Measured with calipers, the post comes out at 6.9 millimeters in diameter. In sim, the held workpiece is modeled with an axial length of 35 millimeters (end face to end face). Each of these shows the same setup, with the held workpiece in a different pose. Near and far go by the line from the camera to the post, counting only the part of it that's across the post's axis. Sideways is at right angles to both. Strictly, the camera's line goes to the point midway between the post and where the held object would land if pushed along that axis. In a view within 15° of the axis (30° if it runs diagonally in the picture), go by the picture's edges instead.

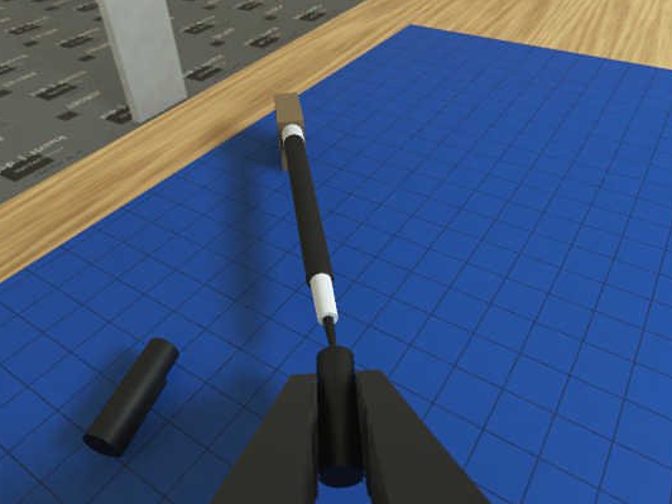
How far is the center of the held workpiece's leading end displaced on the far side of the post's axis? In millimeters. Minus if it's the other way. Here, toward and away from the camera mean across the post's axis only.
-0.1

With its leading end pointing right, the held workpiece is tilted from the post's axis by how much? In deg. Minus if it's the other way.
6.3

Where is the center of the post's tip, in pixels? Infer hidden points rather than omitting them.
[333, 348]

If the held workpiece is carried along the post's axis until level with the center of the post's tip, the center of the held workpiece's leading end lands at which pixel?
[333, 348]

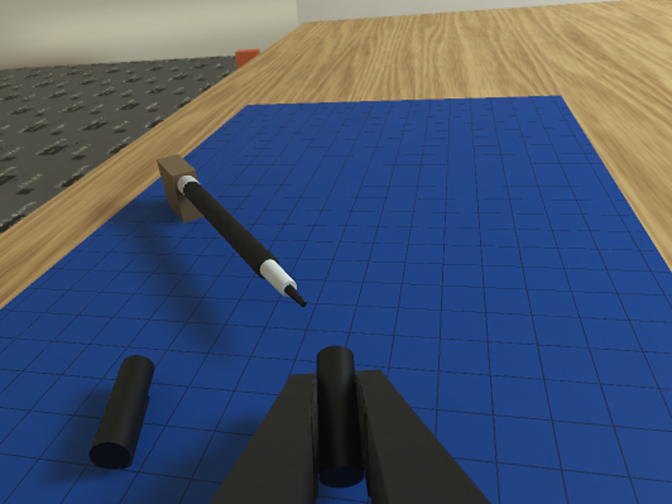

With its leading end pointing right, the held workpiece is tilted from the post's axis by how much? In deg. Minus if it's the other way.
30.9

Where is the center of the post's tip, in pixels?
[303, 304]

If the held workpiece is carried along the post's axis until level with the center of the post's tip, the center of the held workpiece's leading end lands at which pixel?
[291, 309]

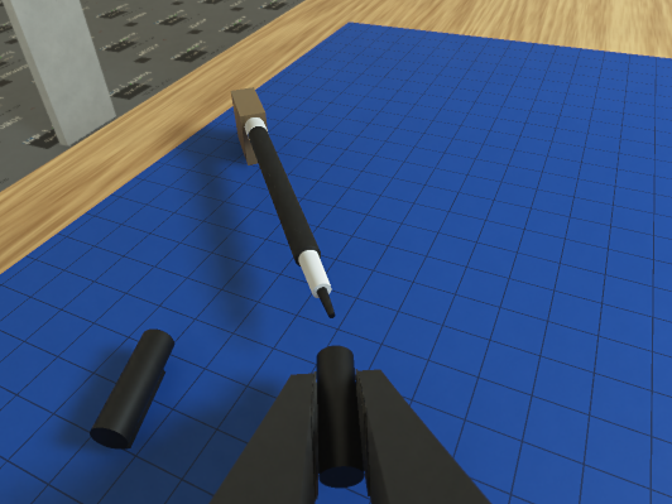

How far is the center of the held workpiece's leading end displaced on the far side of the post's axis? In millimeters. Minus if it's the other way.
2.6

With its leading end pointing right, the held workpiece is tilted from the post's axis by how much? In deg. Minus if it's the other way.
14.4

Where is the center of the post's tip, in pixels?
[332, 316]

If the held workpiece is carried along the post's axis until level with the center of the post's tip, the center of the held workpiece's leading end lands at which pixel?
[323, 325]

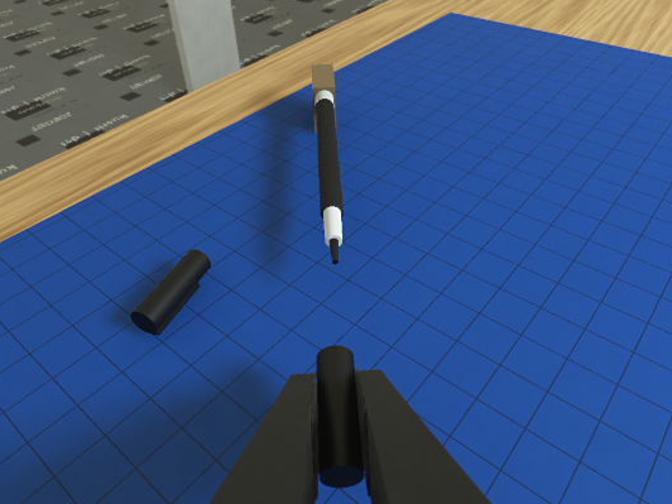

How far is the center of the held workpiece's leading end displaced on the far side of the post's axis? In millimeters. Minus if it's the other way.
-2.3

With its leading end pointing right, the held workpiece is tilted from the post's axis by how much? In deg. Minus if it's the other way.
0.0

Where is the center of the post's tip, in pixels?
[335, 262]

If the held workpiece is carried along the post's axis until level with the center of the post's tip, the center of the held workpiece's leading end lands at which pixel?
[329, 257]

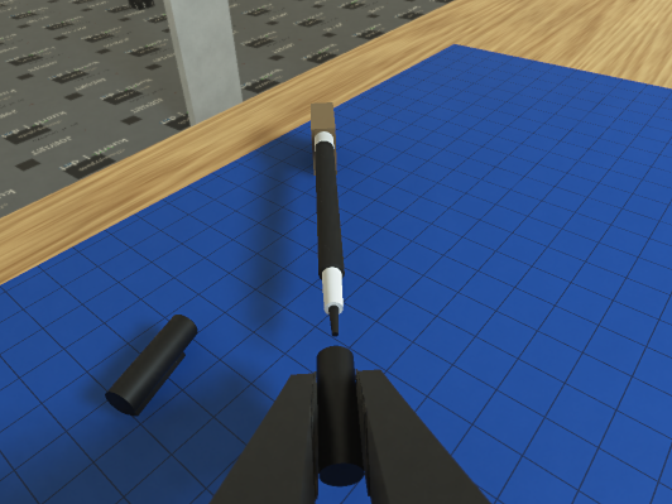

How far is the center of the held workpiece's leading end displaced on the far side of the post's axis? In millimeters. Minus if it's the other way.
-5.4

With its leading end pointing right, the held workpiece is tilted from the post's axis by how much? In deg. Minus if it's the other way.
0.0

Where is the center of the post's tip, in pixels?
[335, 334]

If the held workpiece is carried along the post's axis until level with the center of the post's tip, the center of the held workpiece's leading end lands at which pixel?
[333, 322]

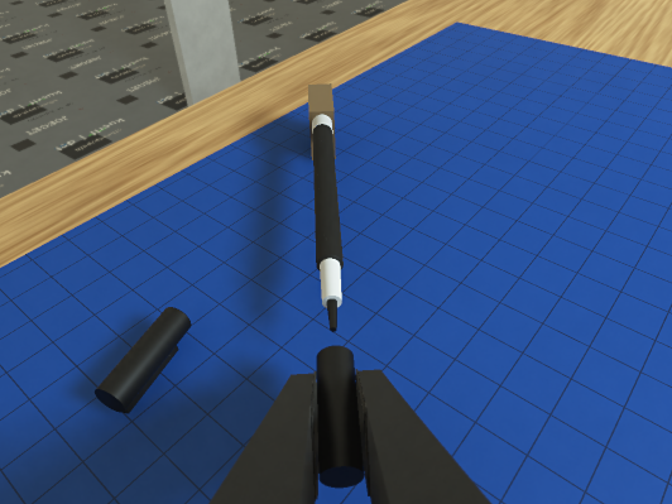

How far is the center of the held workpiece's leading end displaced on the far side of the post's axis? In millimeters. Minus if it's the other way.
0.0

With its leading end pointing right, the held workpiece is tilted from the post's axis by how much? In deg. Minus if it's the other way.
0.0

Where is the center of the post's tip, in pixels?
[333, 329]

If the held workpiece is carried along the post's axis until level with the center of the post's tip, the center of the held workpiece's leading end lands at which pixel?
[333, 329]
